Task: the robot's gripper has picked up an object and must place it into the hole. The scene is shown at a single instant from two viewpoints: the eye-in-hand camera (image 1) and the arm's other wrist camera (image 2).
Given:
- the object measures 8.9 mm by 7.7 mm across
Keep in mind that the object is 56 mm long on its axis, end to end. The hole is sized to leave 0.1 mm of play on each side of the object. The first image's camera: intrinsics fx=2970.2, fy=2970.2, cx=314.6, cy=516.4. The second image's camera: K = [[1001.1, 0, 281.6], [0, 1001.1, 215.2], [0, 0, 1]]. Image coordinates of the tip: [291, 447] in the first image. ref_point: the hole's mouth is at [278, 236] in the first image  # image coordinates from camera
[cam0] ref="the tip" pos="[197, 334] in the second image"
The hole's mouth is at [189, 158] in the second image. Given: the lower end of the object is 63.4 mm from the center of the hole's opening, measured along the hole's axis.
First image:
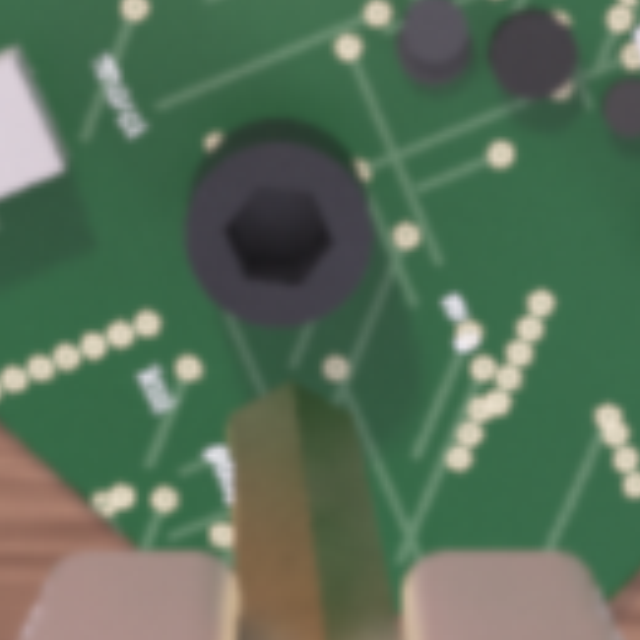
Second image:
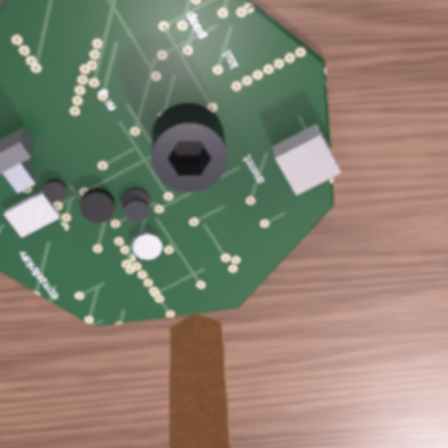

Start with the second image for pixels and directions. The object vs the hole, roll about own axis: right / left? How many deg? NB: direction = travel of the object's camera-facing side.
right, 23 degrees
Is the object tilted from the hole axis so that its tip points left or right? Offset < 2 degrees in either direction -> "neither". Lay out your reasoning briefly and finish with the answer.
Tip at [197, 334]
20 mm back along its center line: [200, 425]
If it were straight, that would be at [202, 420]
The difference has a component of 2.8 px left
At about 7.53 px/mm, that's 2.8 / 7.53 = 0.4 mm
Its rear end leans asin(0.4 / 20) = 1° that way, so its tip points right
Answer: neither
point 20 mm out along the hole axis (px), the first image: [279, 292]
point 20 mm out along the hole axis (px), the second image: [192, 202]
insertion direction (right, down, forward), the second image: [-0.11, -0.46, 0.88]
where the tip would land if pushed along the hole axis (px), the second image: [186, 160]
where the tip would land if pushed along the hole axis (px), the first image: [286, 232]
